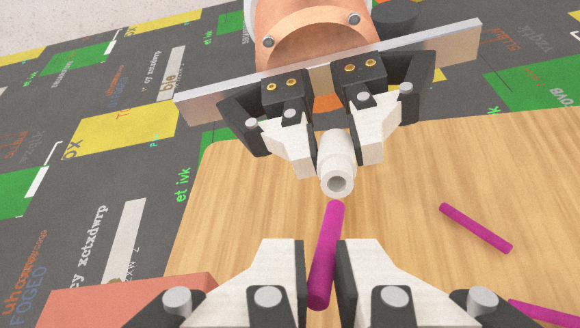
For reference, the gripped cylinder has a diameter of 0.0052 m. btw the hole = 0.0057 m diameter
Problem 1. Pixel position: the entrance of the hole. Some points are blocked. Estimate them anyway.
(337, 184)
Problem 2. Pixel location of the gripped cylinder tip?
(336, 206)
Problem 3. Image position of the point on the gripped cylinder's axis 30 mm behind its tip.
(319, 284)
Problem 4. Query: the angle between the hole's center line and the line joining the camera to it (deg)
30°
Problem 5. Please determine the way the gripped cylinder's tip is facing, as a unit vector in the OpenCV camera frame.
[0.22, -0.43, 0.87]
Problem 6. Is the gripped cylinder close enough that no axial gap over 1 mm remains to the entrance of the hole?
no
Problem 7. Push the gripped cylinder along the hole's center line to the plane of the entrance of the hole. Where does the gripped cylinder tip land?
(335, 188)
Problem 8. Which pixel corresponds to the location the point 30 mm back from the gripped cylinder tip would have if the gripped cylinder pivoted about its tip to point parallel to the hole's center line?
(338, 287)
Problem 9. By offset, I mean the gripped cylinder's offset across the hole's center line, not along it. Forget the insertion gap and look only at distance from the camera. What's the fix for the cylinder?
Move it toward the camera.
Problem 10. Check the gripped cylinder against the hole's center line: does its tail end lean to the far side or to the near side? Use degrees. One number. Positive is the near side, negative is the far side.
1
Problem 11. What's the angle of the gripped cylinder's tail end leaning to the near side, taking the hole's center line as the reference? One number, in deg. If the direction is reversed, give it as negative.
1
